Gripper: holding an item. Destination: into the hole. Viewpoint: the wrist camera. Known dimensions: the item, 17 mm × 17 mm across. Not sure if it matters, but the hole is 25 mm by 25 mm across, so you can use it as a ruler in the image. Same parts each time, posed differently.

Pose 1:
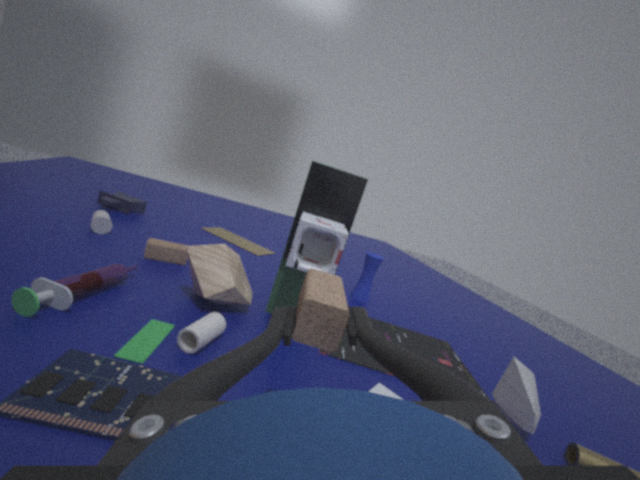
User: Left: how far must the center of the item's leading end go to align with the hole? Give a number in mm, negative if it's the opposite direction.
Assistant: 2.4
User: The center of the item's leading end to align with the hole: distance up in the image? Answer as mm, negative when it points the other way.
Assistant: 3.2
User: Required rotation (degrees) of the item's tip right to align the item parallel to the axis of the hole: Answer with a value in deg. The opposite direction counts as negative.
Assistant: 0.0
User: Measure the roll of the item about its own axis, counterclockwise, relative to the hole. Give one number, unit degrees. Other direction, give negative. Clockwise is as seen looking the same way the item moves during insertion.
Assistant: 0.0
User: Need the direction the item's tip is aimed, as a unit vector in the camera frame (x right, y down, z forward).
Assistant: [0.00, -0.20, 0.98]
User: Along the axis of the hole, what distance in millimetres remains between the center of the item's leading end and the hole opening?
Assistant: Hard to tell when looking along the axis: about 61 to 84 mm. A look from the side would settle it.

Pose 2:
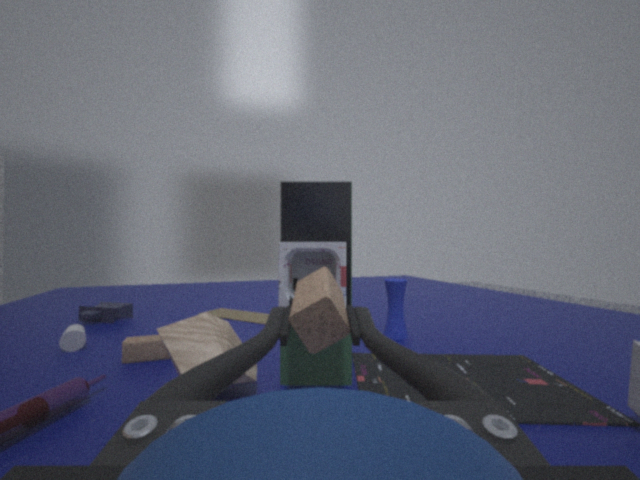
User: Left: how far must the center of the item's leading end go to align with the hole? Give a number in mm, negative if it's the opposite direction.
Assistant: 4.0
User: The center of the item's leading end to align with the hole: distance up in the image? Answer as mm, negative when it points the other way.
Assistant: 5.0
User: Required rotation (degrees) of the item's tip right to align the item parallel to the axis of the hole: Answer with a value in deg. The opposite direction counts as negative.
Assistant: 0.6
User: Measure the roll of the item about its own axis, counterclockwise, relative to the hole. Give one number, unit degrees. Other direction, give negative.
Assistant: 30.7
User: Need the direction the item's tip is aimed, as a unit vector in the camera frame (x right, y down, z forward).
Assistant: [0.00, -0.19, 0.98]
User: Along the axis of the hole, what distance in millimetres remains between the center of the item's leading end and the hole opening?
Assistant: Hard to tell when looking along the axis: about 6 to 23 mm. A look from the side would settle it.

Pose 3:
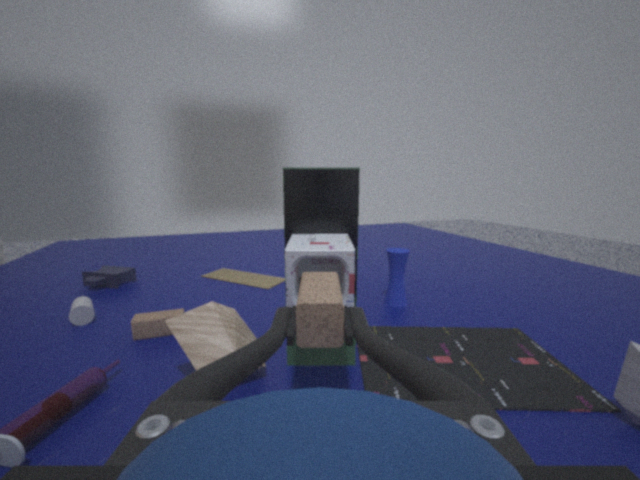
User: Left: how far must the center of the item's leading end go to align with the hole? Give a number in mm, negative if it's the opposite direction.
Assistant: 0.0
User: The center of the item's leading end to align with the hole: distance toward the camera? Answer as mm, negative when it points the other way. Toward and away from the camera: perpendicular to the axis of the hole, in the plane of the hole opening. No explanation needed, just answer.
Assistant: 0.0
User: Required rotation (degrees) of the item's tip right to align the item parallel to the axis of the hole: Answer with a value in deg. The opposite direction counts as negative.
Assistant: 0.0
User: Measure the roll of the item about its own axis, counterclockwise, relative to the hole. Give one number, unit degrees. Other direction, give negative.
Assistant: 0.0
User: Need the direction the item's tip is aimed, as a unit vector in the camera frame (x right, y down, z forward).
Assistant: [0.00, -0.19, 0.98]
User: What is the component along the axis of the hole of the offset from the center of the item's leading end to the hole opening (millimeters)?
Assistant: 8.2 mm

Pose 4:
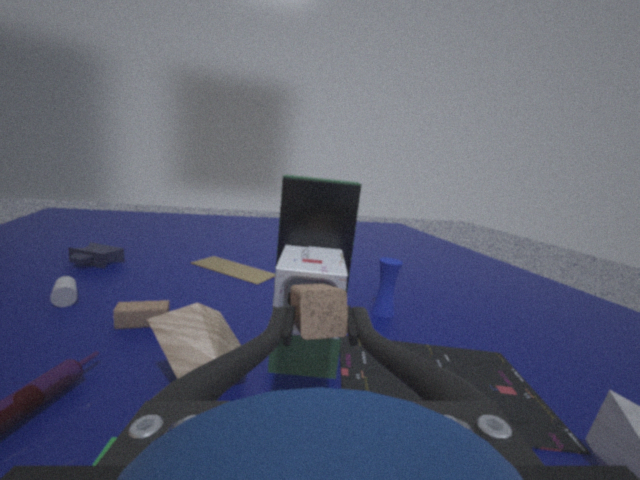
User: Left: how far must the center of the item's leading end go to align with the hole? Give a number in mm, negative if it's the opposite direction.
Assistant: 0.1
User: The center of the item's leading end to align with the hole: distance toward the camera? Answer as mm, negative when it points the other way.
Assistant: -2.9
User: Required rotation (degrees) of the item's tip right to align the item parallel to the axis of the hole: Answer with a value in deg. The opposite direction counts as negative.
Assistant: 8.8
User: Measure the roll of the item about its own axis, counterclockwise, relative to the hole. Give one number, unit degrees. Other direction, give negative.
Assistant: 6.0
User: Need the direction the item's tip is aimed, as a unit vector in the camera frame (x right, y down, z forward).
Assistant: [-0.18, 0.09, 0.98]
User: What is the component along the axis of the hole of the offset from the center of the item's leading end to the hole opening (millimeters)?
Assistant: 4.0 mm

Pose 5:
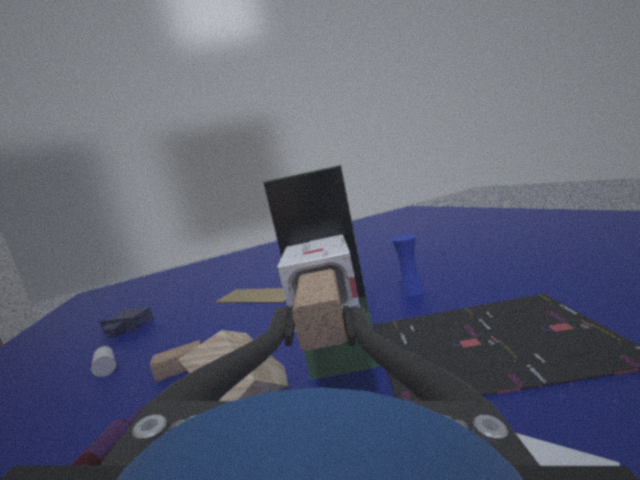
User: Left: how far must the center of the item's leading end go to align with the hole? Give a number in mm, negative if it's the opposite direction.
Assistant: -0.5
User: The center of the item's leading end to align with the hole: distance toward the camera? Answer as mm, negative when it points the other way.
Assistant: -2.3
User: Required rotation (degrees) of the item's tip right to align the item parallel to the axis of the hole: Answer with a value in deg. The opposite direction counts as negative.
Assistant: 0.0
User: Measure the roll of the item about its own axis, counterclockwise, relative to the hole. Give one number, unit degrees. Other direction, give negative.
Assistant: 0.0
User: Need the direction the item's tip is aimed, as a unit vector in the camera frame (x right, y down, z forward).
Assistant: [0.00, -0.19, 0.98]
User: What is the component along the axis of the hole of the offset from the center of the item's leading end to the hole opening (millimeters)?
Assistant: 0.2 mm

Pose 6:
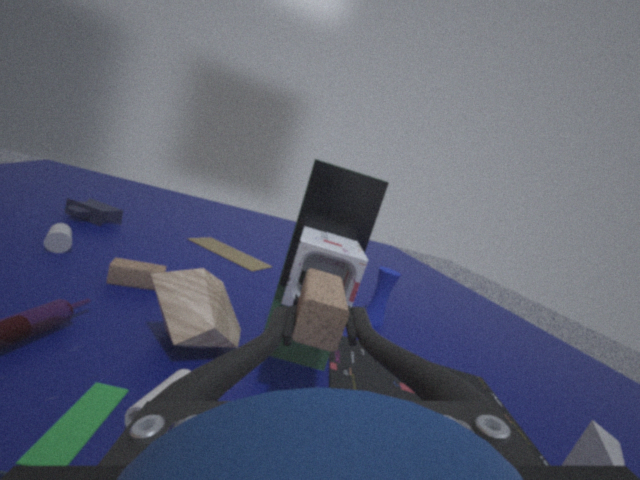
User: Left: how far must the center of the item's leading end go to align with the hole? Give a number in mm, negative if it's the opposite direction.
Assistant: -1.8
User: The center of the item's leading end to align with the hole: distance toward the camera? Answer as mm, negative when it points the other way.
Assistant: 1.1
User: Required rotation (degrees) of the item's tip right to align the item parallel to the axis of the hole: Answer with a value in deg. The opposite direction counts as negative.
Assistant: -0.1
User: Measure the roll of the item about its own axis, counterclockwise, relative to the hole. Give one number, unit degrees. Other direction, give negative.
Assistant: 0.0
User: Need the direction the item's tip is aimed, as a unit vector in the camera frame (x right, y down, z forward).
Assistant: [0.00, -0.19, 0.98]
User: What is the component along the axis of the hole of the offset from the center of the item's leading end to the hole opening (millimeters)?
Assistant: 6.0 mm

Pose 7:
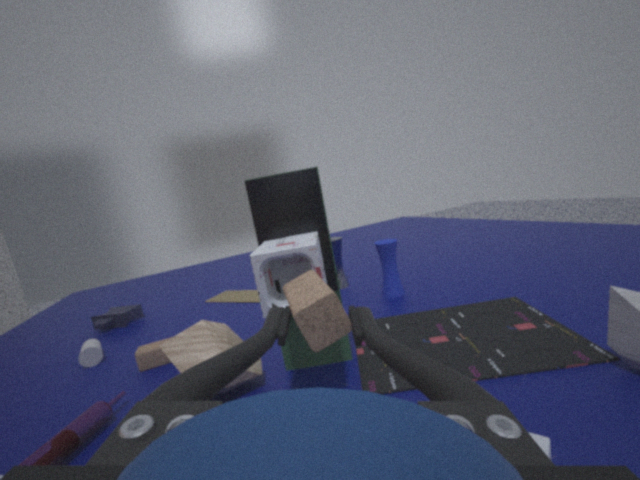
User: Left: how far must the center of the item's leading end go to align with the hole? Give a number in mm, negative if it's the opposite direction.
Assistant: 9.2
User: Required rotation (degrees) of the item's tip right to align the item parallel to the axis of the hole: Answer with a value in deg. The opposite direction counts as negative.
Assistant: 11.8
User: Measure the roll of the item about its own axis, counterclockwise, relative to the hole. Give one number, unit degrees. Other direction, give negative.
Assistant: 17.4
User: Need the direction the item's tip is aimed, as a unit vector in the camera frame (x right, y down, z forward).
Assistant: [-0.21, -0.12, 0.97]
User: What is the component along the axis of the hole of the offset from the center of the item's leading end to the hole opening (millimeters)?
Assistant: 13.2 mm

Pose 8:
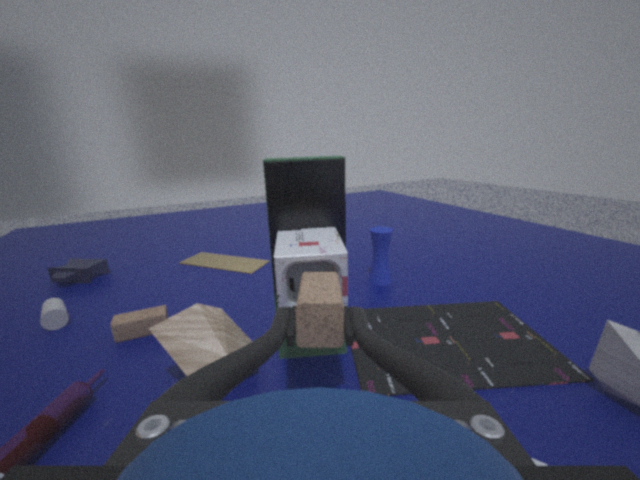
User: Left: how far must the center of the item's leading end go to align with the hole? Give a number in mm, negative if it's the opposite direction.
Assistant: 3.4
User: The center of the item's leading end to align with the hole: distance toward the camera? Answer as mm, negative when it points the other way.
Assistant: -0.2
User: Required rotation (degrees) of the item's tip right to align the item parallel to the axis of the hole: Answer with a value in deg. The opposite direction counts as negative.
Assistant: -3.9
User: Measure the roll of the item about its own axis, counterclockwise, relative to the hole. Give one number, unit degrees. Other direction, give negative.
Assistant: -2.1
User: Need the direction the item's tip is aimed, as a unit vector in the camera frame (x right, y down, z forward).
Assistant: [0.00, -0.19, 0.98]
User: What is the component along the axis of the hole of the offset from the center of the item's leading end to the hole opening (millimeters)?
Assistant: 2.9 mm
